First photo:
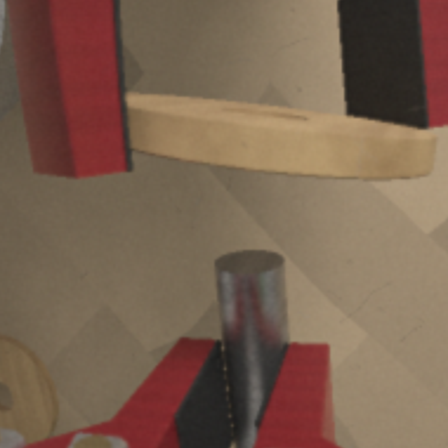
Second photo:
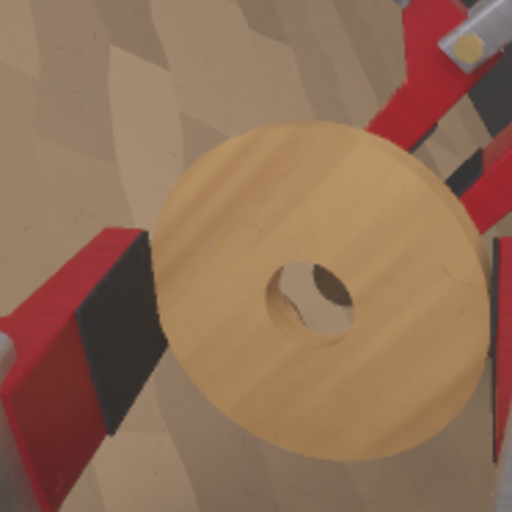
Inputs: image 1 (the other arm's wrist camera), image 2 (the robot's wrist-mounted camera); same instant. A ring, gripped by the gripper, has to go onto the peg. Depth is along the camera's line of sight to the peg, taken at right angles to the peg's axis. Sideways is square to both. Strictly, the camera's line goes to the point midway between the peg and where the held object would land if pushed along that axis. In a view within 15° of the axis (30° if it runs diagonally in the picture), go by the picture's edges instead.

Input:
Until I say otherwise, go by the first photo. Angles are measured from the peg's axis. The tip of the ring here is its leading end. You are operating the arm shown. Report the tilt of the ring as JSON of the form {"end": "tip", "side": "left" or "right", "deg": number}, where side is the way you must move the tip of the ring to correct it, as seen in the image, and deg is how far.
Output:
{"end": "tip", "side": "right", "deg": 9}
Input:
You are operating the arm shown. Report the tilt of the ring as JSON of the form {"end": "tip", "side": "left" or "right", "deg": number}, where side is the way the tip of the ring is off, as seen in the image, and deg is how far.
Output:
{"end": "tip", "side": "left", "deg": 9}
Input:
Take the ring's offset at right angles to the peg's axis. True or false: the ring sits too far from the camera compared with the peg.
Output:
False
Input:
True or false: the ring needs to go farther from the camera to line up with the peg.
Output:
True
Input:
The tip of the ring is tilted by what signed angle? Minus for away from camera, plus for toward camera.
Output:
+5°
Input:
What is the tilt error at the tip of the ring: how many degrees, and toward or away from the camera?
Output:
5° toward the camera
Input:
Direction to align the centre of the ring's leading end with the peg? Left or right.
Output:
left
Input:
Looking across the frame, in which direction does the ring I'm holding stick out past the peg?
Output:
To the right.
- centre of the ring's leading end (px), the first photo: (261, 148)
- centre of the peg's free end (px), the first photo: (249, 261)
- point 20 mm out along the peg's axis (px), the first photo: (241, 126)
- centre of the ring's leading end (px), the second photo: (321, 292)
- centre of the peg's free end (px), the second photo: (346, 275)
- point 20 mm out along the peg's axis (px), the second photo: (323, 330)
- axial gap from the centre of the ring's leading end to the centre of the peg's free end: 17.3 mm
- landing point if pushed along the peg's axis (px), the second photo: (342, 248)
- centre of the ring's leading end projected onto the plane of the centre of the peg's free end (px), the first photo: (268, 268)
